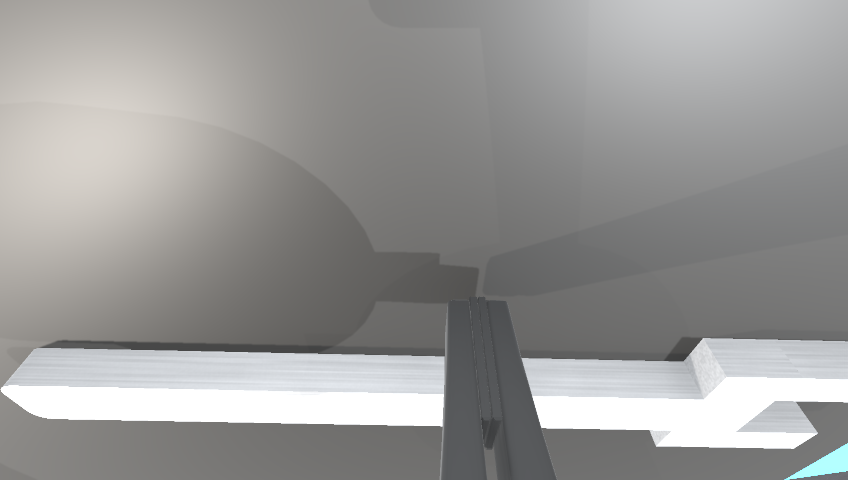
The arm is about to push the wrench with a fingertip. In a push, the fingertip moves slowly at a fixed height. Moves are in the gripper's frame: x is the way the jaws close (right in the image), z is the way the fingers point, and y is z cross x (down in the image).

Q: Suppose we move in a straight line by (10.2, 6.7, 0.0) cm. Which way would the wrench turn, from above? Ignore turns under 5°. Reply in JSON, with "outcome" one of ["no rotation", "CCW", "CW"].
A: {"outcome": "CW"}

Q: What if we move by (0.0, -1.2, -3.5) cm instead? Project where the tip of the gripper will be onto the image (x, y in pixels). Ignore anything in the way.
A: (498, 430)
